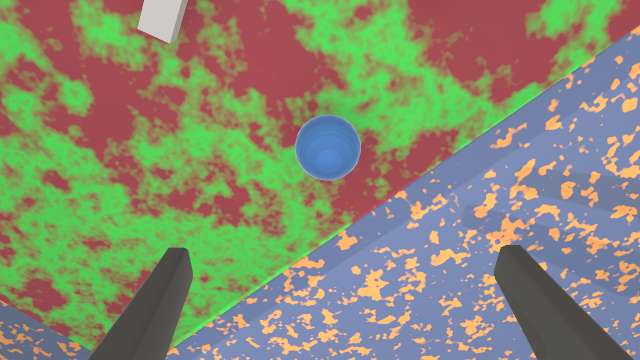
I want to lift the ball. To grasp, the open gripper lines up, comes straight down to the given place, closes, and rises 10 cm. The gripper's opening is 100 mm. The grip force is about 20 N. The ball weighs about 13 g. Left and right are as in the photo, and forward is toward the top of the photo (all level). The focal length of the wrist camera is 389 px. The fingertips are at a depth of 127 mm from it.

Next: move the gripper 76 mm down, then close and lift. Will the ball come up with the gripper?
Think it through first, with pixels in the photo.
Open fingertips: (232, 159) and (433, 158)
Their height above the table: 30 mm
Way in: clear.
The fingers overlap it by 4 mm from their tips.
They meet a corner or a slope.
That's too steep for friction to hold.
Answer: No

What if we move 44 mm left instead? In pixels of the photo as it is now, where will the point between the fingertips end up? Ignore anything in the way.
(208, 262)

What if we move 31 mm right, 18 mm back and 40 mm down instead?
(407, 230)

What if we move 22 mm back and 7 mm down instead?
(341, 296)

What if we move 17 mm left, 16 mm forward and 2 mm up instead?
(290, 225)
